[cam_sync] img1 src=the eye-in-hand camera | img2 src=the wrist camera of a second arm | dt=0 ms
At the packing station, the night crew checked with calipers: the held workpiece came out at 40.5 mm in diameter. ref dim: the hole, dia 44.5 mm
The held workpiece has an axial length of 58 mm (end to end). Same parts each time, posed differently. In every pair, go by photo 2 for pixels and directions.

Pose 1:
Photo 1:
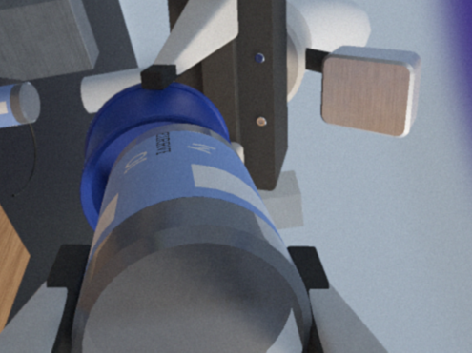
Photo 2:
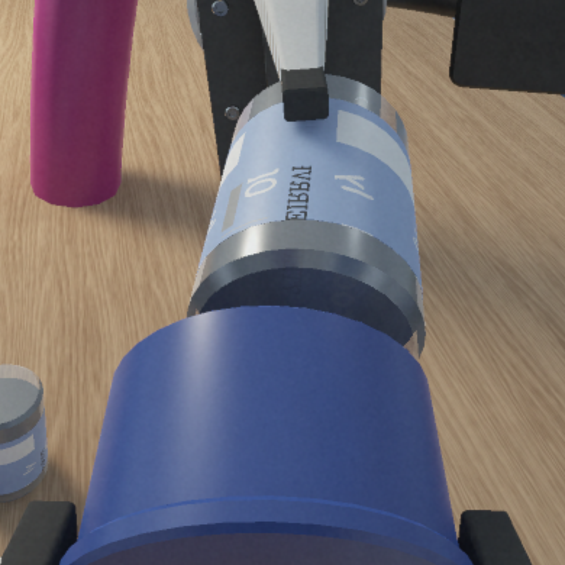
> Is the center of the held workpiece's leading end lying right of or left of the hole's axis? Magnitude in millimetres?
5.5 mm right

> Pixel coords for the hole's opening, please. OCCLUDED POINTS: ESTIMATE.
x=270, y=404

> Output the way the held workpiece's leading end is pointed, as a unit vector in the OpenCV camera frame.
[-0.10, 0.64, -0.76]

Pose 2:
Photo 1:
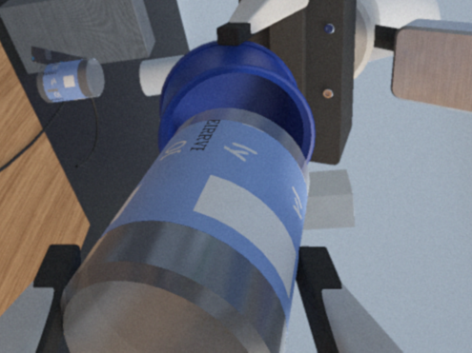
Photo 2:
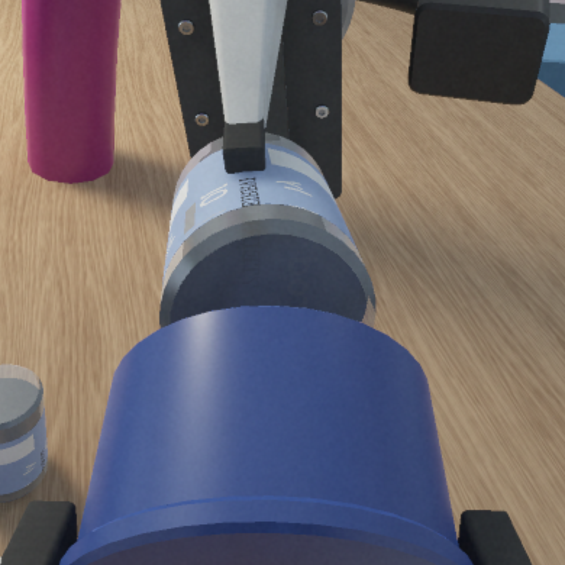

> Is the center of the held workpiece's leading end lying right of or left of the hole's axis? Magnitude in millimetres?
0.2 mm left

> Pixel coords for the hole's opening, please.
x=270, y=404

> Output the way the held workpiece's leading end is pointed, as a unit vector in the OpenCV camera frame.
[0.09, 0.39, -0.92]

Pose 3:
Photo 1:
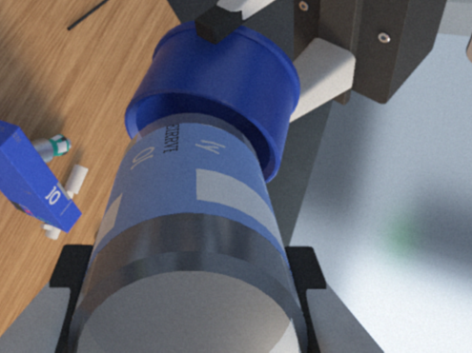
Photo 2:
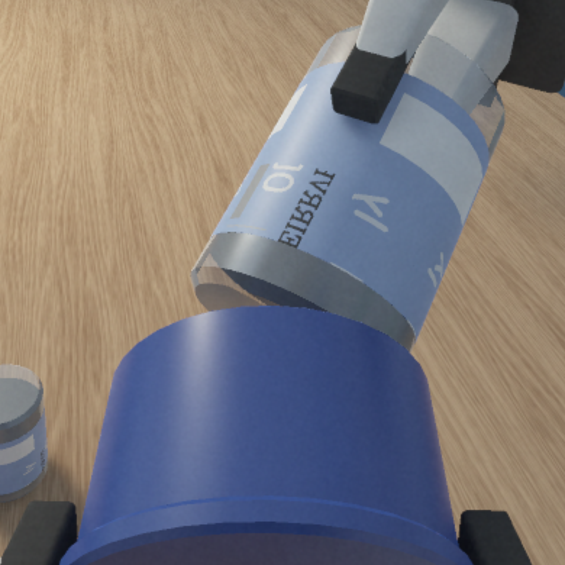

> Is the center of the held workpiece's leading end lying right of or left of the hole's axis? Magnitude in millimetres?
2.7 mm right

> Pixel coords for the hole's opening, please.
x=270, y=404

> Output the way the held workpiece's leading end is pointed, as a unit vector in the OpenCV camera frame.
[-0.45, 0.81, -0.38]
